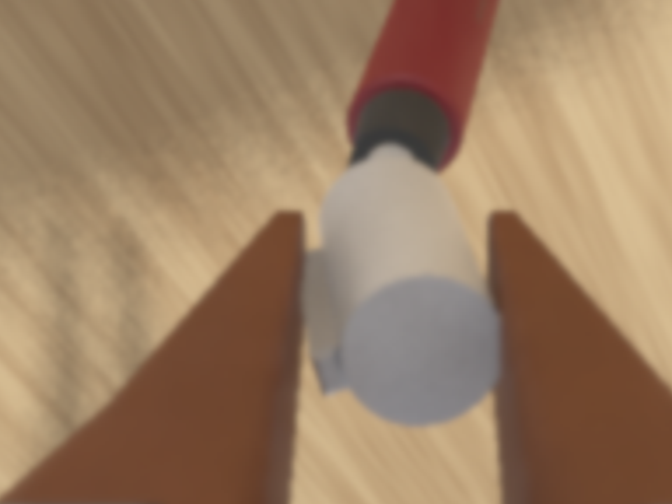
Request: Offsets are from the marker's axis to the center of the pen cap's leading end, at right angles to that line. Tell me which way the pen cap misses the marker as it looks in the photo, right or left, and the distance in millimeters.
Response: Right, 1 millimeter
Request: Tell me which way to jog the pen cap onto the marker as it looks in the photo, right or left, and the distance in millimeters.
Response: Left, 1 millimeter
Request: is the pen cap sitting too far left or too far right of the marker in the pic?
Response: too far right
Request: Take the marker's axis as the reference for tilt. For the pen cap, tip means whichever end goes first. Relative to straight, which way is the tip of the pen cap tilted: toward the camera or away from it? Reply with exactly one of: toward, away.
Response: away
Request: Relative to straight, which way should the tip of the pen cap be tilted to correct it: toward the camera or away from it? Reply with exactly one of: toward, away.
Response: toward
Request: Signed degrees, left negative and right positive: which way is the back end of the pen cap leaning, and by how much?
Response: +12°
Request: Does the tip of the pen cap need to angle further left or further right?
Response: Further right
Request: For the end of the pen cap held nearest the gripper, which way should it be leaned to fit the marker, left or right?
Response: left
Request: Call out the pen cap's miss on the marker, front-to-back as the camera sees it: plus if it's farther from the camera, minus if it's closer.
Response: -2 mm
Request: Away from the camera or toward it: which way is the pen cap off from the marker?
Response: toward
